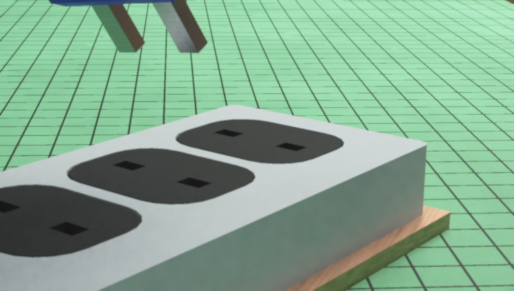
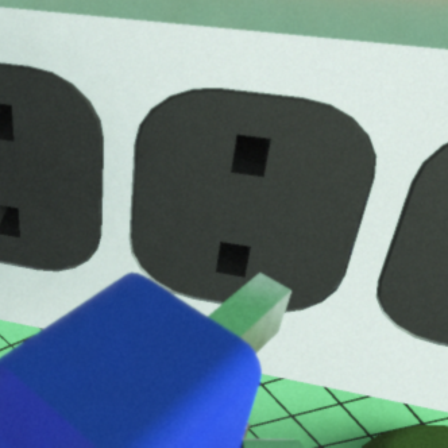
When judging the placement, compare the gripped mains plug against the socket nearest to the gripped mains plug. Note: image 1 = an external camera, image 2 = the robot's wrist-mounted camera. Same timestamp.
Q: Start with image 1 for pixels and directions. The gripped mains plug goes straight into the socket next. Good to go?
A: No. Tilt the gripped mains plug's back end 26 degrees right and 17 degrees farther from the camera, pivoting on its leading end. Move the gripped mains plug 1.0 mm left and 2.6 mm closer to the camera. Then slide it straight in.
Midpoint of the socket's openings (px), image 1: (160, 173)
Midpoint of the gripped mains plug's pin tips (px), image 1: (162, 49)
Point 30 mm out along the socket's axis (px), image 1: (158, 55)
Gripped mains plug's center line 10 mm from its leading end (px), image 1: (144, 15)
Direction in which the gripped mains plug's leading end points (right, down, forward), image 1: [0.40, 0.75, 0.53]
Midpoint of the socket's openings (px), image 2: (241, 210)
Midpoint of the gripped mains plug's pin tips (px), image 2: (251, 368)
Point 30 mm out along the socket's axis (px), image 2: (230, 361)
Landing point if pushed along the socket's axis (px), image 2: (258, 208)
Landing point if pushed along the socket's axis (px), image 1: (164, 170)
